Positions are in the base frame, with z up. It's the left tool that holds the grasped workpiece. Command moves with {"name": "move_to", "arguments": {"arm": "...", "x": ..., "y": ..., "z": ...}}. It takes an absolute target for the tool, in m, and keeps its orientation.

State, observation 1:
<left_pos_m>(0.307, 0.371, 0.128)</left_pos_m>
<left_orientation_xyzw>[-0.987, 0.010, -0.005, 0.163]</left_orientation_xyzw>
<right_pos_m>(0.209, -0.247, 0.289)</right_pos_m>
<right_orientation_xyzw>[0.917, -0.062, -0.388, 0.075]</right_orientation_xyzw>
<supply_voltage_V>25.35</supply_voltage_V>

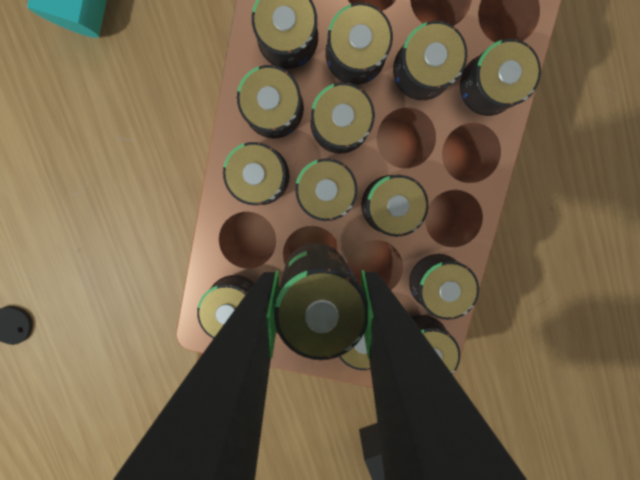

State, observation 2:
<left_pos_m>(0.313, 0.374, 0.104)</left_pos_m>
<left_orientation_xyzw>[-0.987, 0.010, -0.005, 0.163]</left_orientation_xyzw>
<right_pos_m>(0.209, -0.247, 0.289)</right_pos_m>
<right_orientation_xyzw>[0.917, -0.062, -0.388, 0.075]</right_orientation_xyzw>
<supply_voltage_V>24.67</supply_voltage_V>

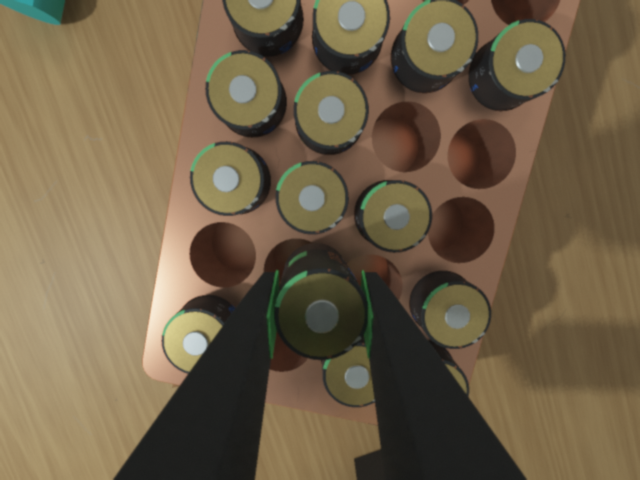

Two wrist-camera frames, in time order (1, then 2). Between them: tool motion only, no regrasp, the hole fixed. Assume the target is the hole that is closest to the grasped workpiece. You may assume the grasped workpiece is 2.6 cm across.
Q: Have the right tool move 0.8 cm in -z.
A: {"name": "move_to", "arguments": {"arm": "right", "x": 0.209, "y": -0.247, "z": 0.281}}
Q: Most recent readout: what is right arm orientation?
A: [0.917, -0.062, -0.388, 0.075]
